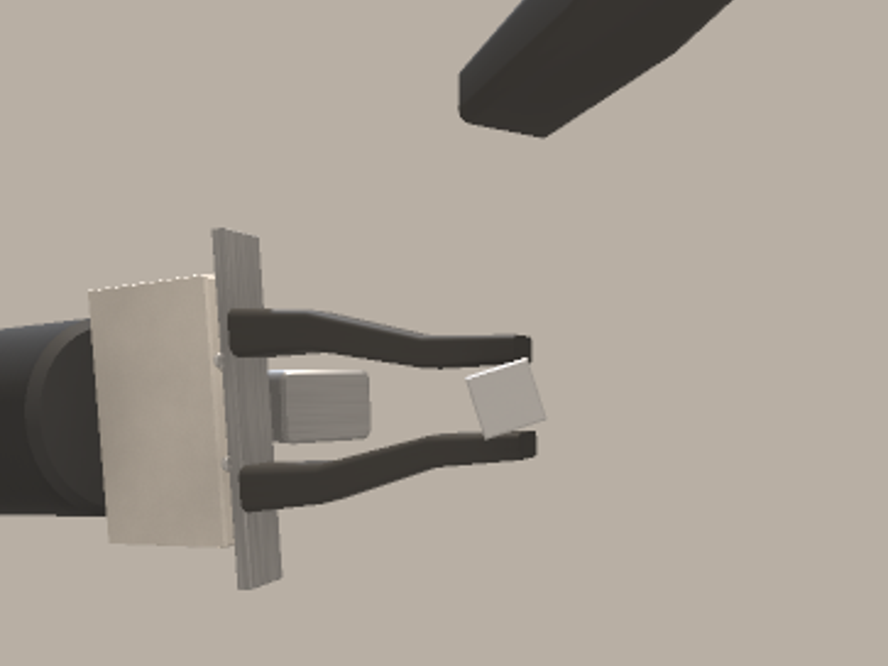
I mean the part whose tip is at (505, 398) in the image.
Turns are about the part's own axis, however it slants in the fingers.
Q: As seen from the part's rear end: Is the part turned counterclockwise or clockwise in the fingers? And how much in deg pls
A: 15° clockwise
